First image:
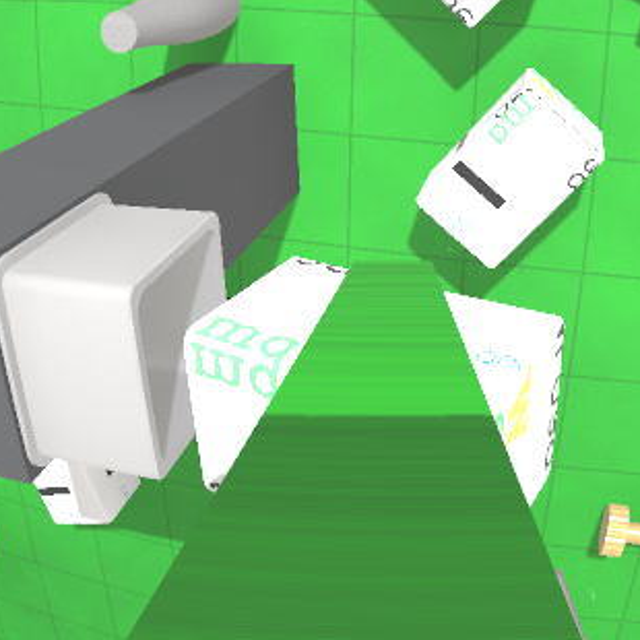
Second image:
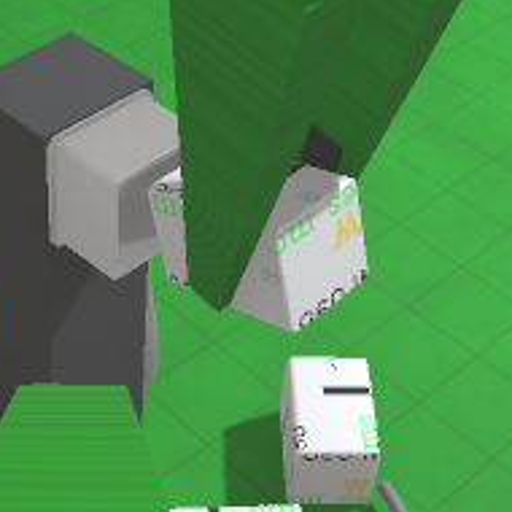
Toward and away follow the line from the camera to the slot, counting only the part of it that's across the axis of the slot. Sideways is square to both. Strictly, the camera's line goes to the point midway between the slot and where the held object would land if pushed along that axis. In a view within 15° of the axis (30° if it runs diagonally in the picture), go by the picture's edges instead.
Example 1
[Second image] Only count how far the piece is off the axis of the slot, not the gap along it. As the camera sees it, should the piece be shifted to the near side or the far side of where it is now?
the far side
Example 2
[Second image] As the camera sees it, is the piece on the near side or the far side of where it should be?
the near side
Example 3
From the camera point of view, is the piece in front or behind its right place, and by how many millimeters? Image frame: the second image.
In front, 5 mm
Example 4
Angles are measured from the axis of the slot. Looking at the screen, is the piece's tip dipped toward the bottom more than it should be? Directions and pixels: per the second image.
Yes
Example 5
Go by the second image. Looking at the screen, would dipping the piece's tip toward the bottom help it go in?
No
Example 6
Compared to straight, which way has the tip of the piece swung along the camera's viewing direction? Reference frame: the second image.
Away from the camera
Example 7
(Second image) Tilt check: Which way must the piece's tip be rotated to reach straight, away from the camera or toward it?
The tip must be rotated 13° toward the camera.
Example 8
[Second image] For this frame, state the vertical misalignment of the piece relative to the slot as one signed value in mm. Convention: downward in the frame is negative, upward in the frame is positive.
+5 mm
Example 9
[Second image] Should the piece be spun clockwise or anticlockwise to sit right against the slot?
clockwise
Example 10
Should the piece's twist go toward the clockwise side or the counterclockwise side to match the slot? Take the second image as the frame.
clockwise
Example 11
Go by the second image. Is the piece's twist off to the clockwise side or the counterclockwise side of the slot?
counterclockwise
